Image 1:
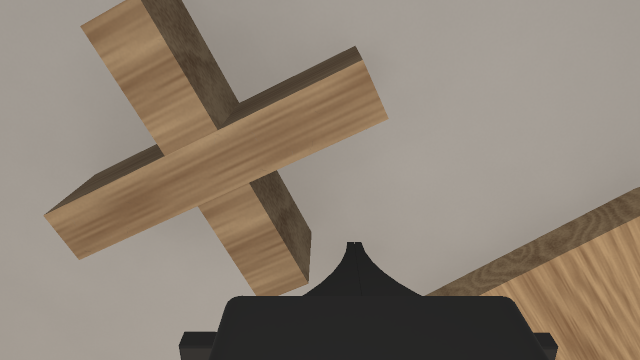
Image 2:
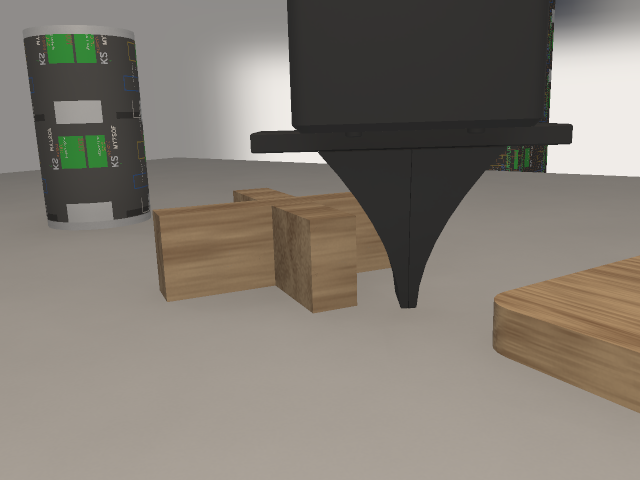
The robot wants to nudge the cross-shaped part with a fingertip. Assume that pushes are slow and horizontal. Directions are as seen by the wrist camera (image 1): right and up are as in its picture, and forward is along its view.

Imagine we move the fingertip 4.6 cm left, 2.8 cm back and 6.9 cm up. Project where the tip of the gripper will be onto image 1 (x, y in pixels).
(214, 57)

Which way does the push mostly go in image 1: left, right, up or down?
up

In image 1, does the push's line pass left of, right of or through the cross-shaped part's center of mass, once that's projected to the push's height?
Right of it

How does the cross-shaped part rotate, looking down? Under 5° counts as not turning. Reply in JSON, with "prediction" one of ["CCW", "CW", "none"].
{"prediction": "CCW"}

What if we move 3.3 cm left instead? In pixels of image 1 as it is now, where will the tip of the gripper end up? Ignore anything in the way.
(266, 259)
